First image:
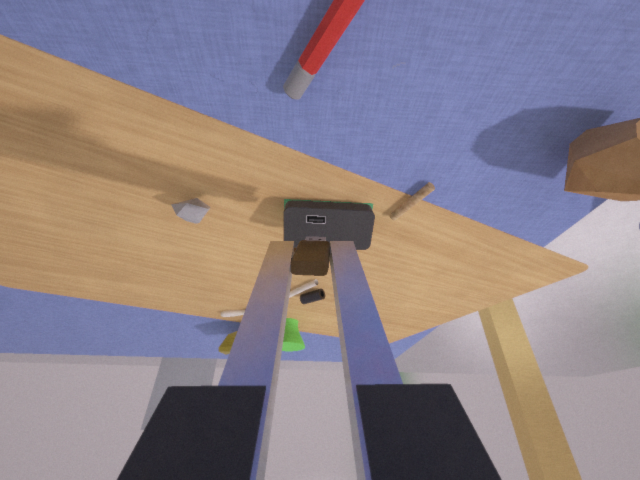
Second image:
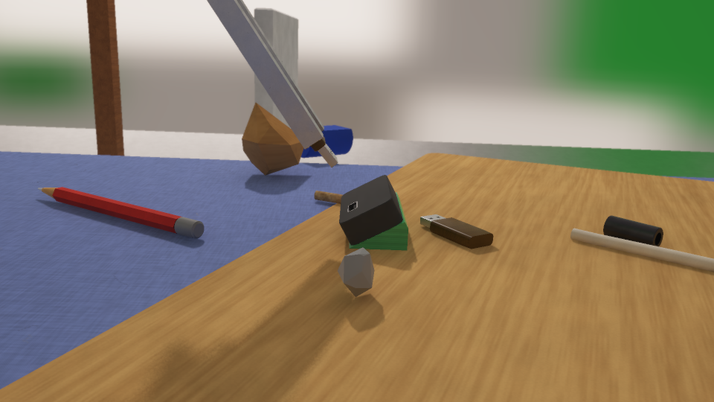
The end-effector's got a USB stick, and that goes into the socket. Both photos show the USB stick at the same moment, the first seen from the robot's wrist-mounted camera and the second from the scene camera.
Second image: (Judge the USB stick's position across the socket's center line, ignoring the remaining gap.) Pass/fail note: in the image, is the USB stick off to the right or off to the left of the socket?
Off to the right
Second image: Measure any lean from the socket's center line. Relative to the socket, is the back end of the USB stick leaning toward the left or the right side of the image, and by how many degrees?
Toward the left side, 11.2 degrees
